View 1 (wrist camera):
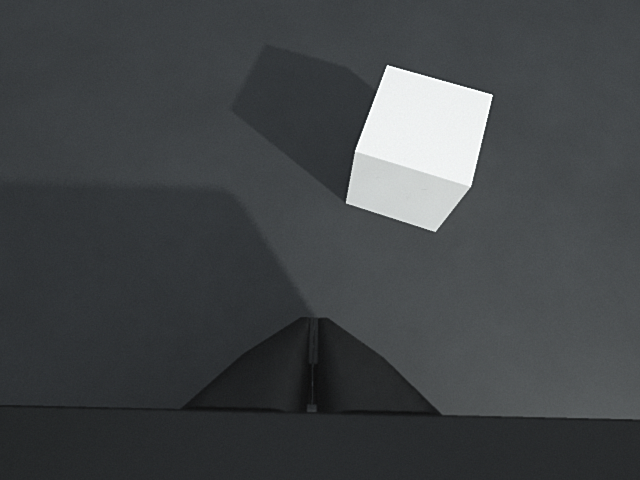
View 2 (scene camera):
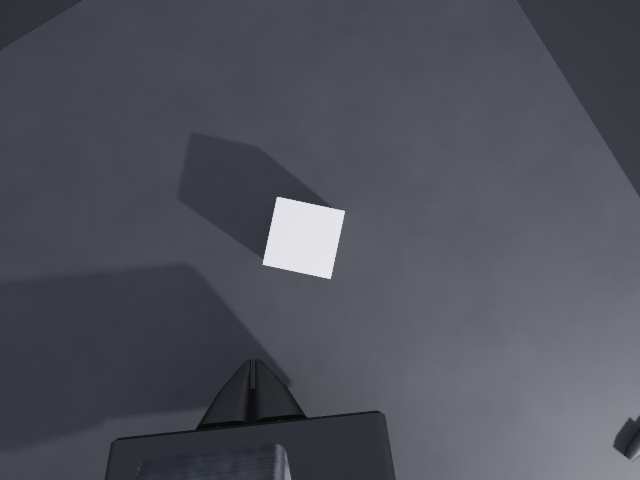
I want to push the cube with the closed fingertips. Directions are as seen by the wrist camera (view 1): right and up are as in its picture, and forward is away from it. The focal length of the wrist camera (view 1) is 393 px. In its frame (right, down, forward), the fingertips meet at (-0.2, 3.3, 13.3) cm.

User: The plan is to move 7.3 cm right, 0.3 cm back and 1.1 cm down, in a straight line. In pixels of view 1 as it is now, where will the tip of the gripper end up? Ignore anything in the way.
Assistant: (534, 371)

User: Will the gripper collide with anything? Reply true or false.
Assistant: false

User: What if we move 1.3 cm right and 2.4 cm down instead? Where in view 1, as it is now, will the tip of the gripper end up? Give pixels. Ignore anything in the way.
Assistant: (352, 408)

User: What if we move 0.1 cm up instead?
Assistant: (313, 334)
